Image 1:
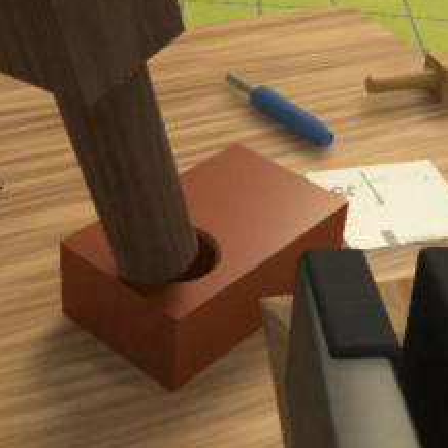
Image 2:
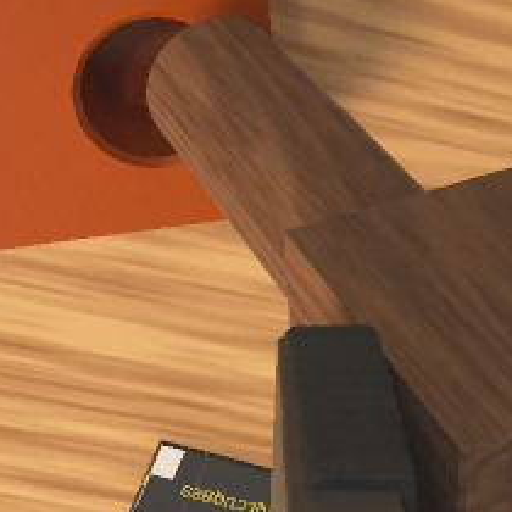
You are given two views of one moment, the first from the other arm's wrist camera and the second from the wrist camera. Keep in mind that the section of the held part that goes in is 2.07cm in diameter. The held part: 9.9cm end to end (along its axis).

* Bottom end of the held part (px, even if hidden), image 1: (158, 258)
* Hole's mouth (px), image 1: (172, 251)
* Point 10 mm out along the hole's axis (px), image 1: (173, 219)
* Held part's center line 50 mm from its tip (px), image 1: (105, 95)
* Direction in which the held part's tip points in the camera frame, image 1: [0.25, 0.73, 0.64]
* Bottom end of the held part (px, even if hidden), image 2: (209, 77)
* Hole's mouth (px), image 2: (155, 92)
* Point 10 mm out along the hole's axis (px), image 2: (159, 118)
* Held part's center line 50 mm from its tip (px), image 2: (360, 250)
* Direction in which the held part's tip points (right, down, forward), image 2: [-0.33, -0.51, 0.79]
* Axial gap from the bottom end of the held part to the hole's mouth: 3.8 mm
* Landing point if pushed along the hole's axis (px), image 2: (206, 68)
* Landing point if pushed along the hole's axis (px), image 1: (158, 270)
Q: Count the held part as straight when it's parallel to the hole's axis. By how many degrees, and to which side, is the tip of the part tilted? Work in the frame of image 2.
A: 15° to the left
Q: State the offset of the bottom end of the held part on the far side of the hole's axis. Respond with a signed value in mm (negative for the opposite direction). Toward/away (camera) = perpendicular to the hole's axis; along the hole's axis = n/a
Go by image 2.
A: -2.1
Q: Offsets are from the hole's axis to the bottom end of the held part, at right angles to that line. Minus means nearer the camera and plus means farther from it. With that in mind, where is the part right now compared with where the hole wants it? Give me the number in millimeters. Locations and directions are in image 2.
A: -2.1 mm
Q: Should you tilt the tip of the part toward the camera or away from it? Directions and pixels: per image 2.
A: away
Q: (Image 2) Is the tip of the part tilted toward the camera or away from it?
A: toward
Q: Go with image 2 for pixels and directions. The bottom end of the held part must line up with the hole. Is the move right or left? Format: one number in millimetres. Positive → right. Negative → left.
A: -8.2
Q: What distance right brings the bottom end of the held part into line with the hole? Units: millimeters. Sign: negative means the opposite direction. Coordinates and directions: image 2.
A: -8.2
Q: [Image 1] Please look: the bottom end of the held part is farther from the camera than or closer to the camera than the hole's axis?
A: Closer
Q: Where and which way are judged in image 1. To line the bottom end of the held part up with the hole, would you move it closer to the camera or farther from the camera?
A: Farther
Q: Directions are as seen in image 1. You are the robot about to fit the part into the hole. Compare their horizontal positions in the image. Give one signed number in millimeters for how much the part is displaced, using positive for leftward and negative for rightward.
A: +3.4 mm
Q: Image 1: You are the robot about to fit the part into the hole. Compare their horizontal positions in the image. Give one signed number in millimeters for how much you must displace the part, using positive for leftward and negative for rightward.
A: -3.4 mm
